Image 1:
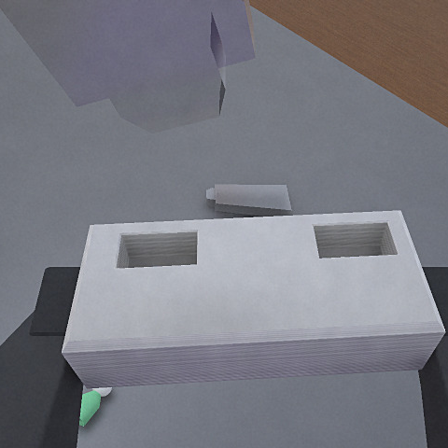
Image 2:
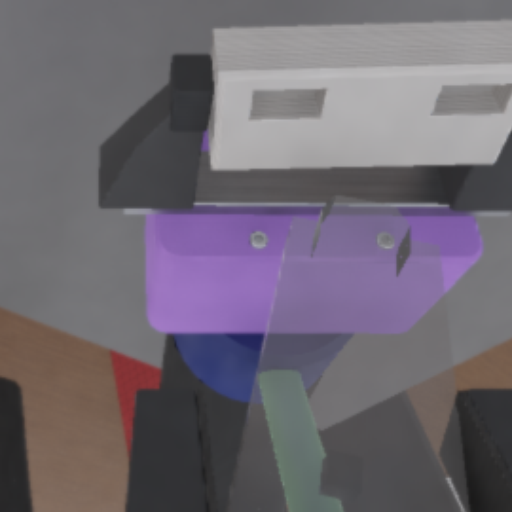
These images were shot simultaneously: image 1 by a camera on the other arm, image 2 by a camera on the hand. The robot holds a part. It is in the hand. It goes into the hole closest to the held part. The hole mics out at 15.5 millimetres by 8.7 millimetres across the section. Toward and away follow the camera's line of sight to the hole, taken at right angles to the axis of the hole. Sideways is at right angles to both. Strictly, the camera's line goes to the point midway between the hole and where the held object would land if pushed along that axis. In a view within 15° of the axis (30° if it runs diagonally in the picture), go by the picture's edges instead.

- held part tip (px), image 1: (186, 113)
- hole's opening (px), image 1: (157, 248)
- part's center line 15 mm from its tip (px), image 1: (139, 10)
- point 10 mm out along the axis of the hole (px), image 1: (148, 211)
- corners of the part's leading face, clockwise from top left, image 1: (155, 109), (219, 92), (219, 116), (152, 133)
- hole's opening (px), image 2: (287, 105)
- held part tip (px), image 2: (361, 209)
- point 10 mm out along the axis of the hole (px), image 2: (295, 139)
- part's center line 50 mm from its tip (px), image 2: (344, 489)
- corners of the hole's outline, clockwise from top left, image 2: (253, 91), (327, 89), (320, 119), (249, 121)
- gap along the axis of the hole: 0.0290 m
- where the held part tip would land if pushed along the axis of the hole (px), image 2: (331, 102)
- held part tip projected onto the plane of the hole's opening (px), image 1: (204, 244)
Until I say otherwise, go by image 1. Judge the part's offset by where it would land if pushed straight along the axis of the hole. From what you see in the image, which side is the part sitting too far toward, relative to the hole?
The right
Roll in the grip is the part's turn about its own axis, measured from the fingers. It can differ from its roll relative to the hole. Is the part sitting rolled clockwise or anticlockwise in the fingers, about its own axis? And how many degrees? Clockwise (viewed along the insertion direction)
0°
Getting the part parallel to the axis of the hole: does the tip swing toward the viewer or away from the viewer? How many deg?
0°
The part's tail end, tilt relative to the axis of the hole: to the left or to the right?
left
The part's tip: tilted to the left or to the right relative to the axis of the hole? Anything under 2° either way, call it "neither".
right
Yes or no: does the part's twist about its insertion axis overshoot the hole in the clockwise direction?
Yes
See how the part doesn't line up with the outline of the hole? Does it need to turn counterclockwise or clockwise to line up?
counterclockwise
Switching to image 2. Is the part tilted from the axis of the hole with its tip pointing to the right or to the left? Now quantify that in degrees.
right, 15°
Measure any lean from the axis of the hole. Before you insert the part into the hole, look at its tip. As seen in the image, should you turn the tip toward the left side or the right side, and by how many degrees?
The left side, 15 degrees
